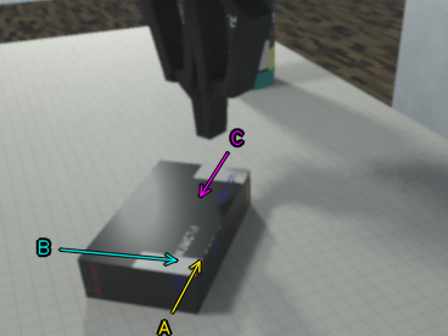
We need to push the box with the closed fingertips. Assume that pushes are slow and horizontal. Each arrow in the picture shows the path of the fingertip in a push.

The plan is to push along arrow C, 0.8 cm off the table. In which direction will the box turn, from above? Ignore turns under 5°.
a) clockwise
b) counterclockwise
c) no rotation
c
